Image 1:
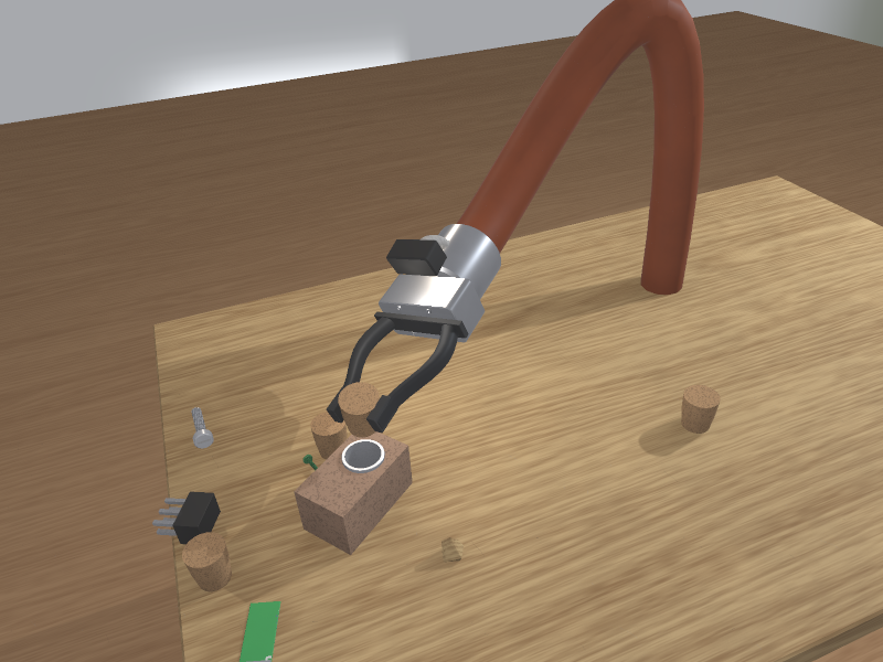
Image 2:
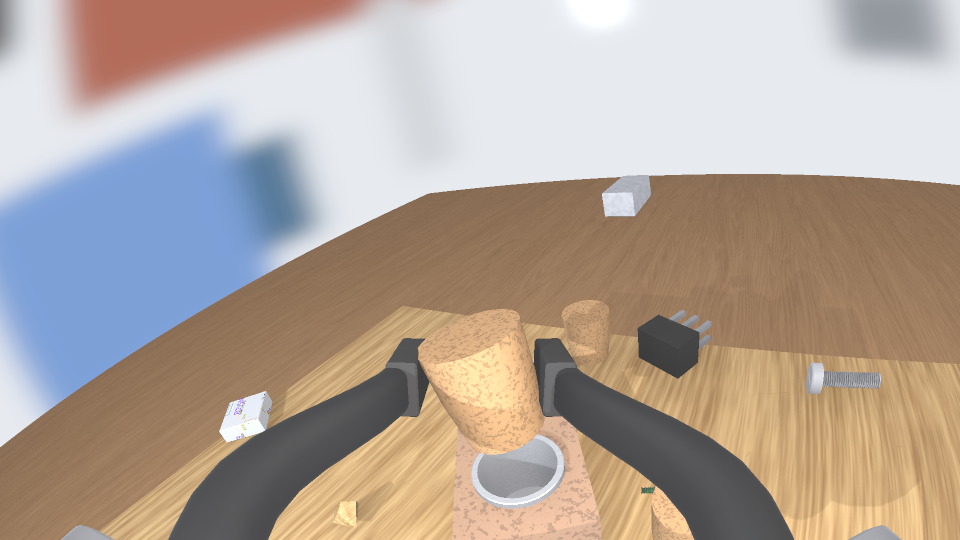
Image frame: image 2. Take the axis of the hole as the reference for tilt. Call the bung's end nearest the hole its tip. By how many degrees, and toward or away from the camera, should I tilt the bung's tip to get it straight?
9.2 degrees, away from the camera.

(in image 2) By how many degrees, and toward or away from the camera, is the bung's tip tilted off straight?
9.2 degrees, toward the camera.

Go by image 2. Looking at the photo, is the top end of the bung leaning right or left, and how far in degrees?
Left, 5.9°

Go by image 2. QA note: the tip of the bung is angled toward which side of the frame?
Right

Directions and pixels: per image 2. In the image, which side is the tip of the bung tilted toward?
Right

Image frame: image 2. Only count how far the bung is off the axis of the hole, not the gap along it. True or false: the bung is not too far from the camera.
True

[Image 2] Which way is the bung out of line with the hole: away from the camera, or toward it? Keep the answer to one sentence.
It is out of line toward the camera.
